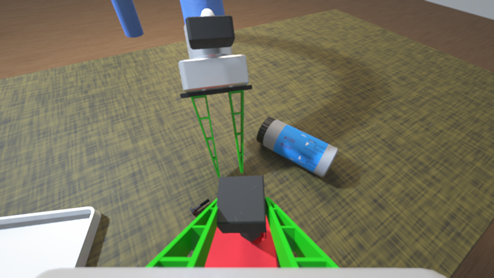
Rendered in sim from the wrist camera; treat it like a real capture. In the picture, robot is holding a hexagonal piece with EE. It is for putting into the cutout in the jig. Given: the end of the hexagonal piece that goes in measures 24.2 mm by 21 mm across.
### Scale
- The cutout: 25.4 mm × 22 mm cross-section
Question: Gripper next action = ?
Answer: Swing the hexagonal piece's rear end 7° right and 3° up in the image, pivoting on its tip. Turn it 3° counterclockwise, as seen from its rear end. Move the hexagonal piece 7.0 mm right and 0.9 mm up in the image. Then slide it straight in.
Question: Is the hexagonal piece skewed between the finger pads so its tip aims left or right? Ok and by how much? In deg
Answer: 6° right
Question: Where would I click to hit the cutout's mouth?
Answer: (256, 232)
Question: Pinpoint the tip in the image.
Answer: (250, 230)
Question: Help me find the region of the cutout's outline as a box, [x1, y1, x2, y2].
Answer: [246, 221, 266, 243]
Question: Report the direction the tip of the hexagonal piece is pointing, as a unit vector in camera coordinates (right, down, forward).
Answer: [0.09, 0.61, 0.79]
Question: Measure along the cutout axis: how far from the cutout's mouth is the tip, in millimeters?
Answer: Can't tell exactly from this far: about 0 to 23 mm. A closer look would help.
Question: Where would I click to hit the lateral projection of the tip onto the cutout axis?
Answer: (257, 229)
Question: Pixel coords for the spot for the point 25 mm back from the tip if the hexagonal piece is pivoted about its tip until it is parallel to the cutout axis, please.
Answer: (252, 222)
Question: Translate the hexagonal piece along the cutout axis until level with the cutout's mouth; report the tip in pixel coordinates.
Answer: (250, 233)
